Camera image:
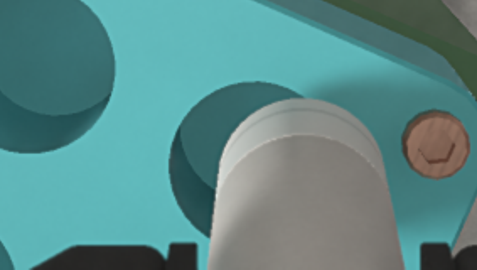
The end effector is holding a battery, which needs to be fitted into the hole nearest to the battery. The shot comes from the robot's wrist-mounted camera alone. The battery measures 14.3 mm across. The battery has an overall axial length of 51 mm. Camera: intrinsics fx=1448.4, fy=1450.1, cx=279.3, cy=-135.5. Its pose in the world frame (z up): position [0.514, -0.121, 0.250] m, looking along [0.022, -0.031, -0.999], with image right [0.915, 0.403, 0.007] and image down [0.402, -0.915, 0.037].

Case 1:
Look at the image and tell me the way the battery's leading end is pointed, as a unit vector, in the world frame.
[-0.03, 0.09, -1.00]
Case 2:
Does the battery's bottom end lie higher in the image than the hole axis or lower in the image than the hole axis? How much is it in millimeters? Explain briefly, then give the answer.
Leading end at (301, 177), hole at (254, 166)
Gap along the axis ≈ 3.1 mm
Pushed straight in, it lands at (300, 168)
Its miss has a component of 2.3 px toward the bottom of the picture
Scale that way ≈ 11.26 px/mm
Offset = 2.3 / 11.26 = 0.2 mm
Final answer: 0.2 mm lower
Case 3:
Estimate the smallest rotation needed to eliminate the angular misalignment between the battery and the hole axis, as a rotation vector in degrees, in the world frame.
[-5, -2, 0]
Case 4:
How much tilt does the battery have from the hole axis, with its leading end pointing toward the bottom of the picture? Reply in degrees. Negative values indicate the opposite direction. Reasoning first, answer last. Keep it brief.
Leading end at (301, 177)
10 mm back along its center line: (303, 221)
If it were straight, that would be at (304, 209)
The difference has a component of 12.4 px toward the bottom of the picture
At about 12.52 px/mm, that's 12.4 / 12.52 = 1.0 mm
Its back end leans asin(1.0 / 10) = 6° that way, so its leading end points toward the top of the picture
Final answer: -6
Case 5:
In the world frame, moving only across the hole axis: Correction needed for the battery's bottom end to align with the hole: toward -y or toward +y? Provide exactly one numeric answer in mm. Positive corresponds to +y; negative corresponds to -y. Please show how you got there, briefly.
Move to the right ≈ -4.1 mm, along [0.92, 0.40, 0.00]
Move toward the bottom of the picture ≈ -0.2 mm, along [0.40, -0.92, 0.00]
y: -4.1 × 0.4 + -0.2 × -0.92 = -1.5 mm
Final answer: -1.5
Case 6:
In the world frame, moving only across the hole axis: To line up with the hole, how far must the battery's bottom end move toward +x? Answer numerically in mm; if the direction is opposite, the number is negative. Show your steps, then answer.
Move to the right ≈ -4.1 mm, along [0.92, 0.40, 0.00]
Move toward the bottom of the picture ≈ -0.2 mm, along [0.40, -0.92, 0.00]
x: -4.1 × 0.92 + -0.2 × 0.4 = -3.9 mm
Final answer: -3.9
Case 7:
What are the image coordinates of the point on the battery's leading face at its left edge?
(218, 177)
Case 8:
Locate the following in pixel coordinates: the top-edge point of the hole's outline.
(254, 81)
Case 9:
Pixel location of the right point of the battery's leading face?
(384, 177)
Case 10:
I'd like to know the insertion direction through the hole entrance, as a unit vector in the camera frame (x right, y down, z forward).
[-0.01, -0.04, 1.00]
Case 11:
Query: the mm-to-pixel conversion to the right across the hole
11.3
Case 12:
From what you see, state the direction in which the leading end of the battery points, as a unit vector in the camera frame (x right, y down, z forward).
[0.00, -0.14, 0.99]
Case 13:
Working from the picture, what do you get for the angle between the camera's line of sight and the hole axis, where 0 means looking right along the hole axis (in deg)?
14
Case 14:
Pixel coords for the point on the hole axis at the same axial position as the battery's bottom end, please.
(253, 175)
